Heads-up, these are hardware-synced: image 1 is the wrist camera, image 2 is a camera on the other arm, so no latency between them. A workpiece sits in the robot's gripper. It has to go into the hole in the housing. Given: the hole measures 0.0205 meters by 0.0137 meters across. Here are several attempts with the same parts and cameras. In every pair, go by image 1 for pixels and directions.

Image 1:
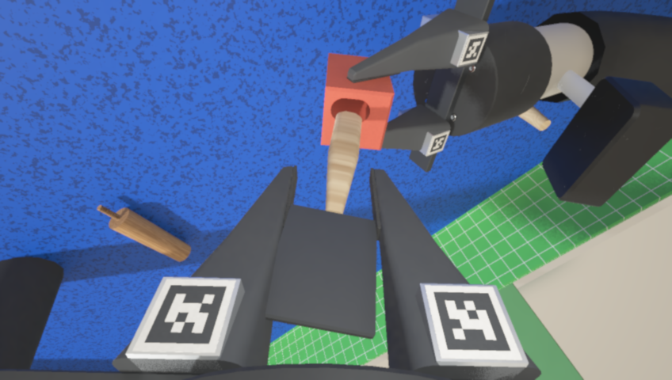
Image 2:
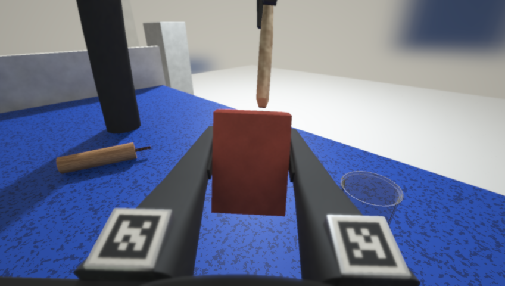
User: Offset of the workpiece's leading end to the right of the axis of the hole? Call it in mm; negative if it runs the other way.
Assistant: -0.5

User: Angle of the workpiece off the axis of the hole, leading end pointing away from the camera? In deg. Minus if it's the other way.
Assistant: 2

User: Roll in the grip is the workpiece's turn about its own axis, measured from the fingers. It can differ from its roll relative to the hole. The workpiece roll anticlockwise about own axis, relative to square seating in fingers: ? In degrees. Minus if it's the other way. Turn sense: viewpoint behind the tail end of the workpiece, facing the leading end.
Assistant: -8

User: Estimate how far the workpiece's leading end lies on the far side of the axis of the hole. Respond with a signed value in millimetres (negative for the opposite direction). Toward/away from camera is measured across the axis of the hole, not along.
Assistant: 1.6

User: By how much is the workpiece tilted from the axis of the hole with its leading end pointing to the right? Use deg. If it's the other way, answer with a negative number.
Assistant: 5
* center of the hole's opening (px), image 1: [350, 111]

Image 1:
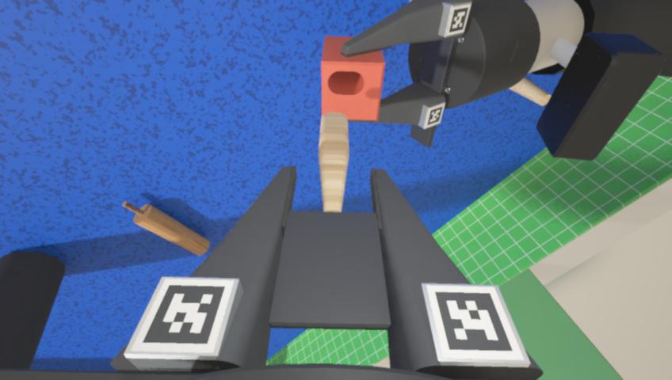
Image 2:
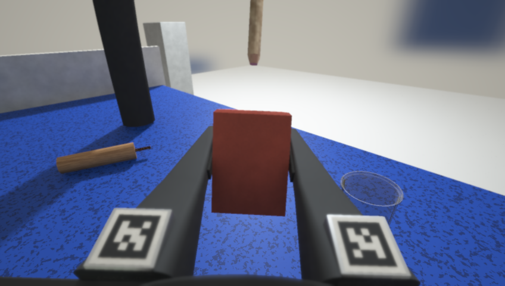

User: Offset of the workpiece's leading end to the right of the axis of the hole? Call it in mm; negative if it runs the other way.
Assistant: -6.1

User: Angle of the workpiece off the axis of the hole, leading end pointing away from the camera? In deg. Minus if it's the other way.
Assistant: 1

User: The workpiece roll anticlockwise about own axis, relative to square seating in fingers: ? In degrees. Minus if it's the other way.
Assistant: 0

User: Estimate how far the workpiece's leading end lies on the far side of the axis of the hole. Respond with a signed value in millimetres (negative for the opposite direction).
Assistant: 7.1

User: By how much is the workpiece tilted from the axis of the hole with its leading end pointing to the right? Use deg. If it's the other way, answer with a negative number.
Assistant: 0
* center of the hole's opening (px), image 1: [345, 83]

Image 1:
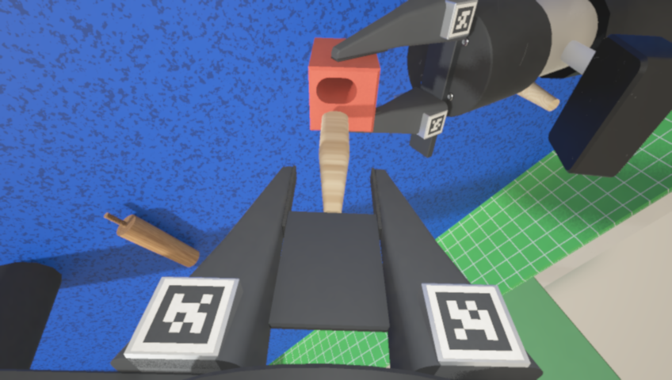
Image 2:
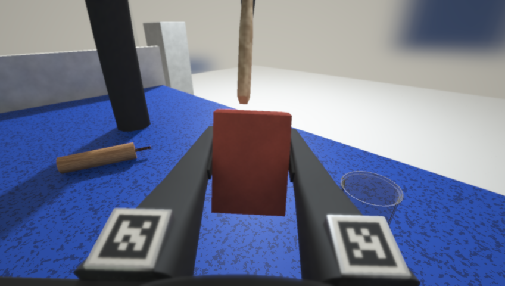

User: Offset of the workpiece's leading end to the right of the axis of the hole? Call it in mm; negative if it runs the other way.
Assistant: -0.3

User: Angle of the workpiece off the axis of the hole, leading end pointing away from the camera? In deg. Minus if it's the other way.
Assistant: 0

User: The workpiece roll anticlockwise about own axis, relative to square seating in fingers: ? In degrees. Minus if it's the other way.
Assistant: -1

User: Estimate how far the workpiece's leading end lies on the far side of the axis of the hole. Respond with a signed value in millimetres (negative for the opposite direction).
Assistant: 11.5

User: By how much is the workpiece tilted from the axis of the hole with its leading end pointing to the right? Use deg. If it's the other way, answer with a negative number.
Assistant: 0
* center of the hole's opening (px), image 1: [336, 91]

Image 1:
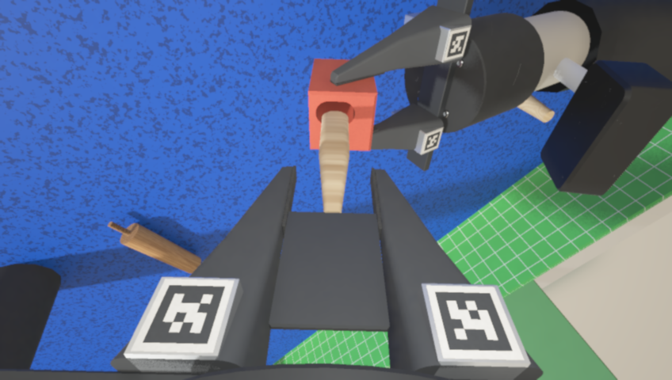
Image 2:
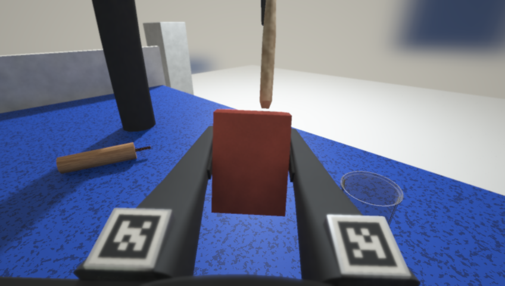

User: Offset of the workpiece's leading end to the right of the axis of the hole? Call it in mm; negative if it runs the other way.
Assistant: 0.0

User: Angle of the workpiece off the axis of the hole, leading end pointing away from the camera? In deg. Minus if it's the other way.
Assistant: 0

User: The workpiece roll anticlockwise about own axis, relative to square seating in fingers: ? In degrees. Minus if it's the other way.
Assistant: 0

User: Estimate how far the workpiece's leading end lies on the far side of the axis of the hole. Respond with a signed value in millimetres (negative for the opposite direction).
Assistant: 0.0

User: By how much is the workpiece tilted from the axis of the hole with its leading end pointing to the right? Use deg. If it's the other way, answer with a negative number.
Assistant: 0
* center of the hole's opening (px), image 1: [335, 113]

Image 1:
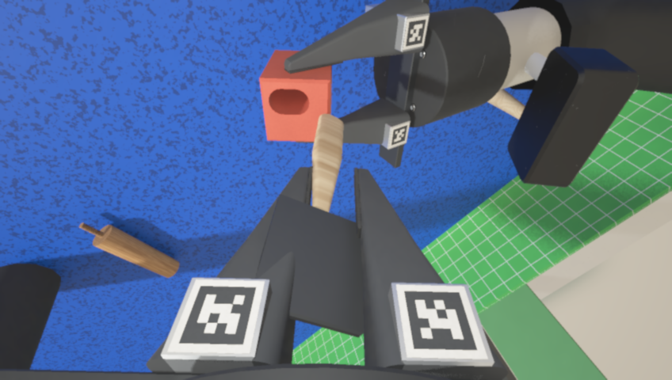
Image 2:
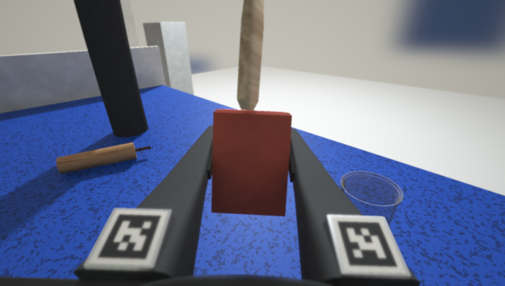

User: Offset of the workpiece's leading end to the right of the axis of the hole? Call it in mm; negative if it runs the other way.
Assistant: 22.9

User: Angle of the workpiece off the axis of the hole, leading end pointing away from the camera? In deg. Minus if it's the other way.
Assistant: 1

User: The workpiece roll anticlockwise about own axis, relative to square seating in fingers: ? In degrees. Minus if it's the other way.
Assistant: -24

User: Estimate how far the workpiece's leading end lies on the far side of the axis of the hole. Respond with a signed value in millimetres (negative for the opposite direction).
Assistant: 4.5

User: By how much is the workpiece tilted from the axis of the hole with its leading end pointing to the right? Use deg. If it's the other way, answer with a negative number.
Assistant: 2
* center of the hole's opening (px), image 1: [289, 102]

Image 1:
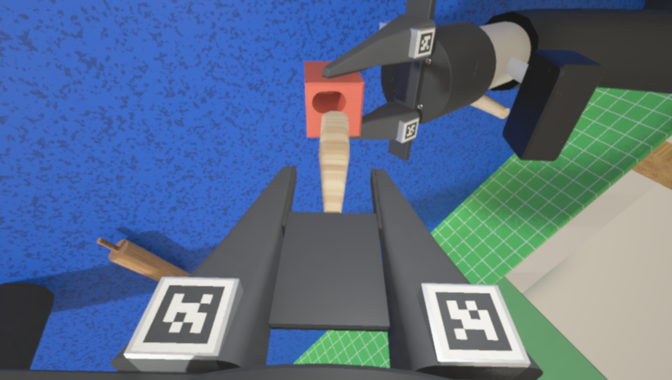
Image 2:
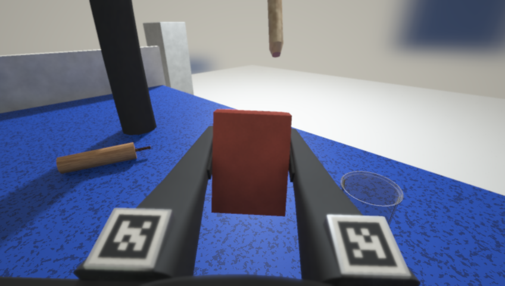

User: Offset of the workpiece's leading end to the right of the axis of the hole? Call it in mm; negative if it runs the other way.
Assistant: 1.8

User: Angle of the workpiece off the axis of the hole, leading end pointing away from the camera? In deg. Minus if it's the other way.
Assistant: -3

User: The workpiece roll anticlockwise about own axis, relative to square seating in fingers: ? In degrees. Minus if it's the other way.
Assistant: 0

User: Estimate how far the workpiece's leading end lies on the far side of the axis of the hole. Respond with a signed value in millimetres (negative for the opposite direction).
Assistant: -3.9

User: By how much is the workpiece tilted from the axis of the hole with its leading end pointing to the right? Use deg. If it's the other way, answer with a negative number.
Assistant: 7
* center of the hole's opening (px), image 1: [329, 102]
